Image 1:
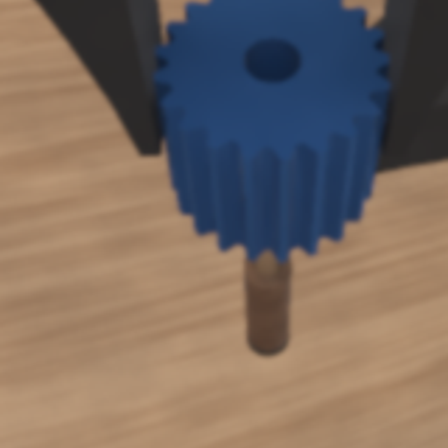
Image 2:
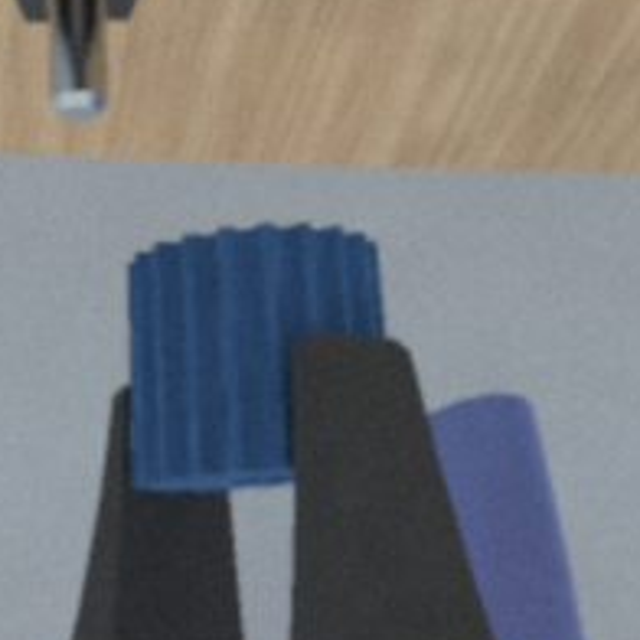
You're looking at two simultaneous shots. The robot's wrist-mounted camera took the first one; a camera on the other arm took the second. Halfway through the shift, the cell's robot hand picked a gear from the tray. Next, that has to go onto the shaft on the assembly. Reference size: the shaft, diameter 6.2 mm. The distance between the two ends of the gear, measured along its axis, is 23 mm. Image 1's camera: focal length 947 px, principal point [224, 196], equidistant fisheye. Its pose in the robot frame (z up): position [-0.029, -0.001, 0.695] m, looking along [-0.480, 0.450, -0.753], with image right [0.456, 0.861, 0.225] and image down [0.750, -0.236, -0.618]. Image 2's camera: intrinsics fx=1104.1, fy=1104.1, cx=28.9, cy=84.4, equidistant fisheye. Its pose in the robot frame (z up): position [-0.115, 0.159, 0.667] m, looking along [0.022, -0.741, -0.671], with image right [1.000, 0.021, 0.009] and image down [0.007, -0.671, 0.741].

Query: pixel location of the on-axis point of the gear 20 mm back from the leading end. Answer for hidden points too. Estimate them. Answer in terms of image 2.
[263, 447]
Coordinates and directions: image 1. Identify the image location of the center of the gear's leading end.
[272, 172]
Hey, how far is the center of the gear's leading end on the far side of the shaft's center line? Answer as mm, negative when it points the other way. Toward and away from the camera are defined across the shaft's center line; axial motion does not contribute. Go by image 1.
-21
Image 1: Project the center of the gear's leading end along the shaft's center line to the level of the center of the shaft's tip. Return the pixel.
[272, 220]
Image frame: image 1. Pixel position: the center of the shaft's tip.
[266, 104]
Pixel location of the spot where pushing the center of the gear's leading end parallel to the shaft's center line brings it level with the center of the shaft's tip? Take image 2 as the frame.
[244, 147]
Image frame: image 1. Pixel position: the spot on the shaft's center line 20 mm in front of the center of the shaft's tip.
[265, 18]
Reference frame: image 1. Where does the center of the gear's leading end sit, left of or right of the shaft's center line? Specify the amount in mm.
right, 1 mm
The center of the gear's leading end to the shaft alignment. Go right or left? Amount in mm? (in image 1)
left, 1 mm
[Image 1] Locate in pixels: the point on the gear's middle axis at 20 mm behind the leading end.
[272, 78]
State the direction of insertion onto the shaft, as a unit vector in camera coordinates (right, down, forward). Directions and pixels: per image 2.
[0.00, -0.91, 0.42]
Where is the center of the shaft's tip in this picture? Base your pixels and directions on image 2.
[79, 113]
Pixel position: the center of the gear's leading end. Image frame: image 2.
[252, 260]
